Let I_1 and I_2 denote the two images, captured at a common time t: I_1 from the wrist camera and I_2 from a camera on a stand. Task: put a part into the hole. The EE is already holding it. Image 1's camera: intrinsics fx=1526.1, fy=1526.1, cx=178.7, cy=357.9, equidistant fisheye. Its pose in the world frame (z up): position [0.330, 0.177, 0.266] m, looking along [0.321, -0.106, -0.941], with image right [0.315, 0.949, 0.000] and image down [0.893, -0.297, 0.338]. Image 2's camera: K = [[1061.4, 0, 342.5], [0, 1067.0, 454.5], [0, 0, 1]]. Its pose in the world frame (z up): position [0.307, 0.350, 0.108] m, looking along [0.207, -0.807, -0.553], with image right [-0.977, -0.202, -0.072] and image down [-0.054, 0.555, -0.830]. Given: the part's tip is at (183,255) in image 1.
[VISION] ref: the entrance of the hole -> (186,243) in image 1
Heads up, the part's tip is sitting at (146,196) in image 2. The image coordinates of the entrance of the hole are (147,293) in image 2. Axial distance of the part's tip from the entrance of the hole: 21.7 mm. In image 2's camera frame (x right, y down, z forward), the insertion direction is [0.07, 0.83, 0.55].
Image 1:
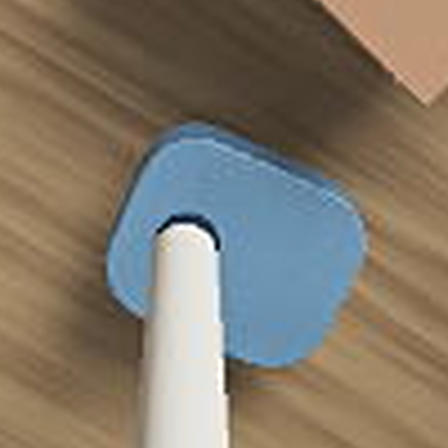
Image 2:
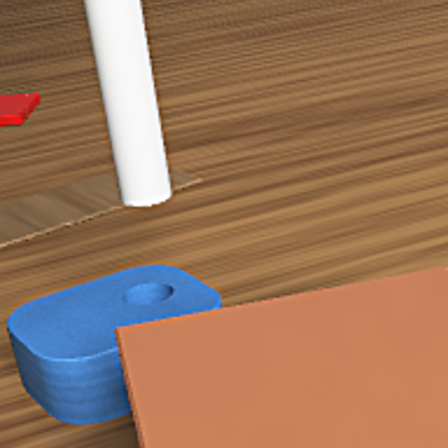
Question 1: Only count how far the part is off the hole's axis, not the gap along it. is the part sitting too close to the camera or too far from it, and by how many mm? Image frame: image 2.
too close to the camera, 2.3 mm
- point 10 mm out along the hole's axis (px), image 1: (187,259)
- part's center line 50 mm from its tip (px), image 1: (182,365)
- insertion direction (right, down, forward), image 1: [0.00, -0.34, 0.94]
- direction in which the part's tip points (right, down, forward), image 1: [0.01, -0.34, 0.94]
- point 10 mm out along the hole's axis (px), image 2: (139,249)
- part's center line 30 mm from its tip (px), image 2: (118,39)
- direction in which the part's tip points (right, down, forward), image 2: [0.07, 0.83, 0.55]
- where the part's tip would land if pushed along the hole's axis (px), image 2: (164,295)
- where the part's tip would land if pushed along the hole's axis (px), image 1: (183,220)
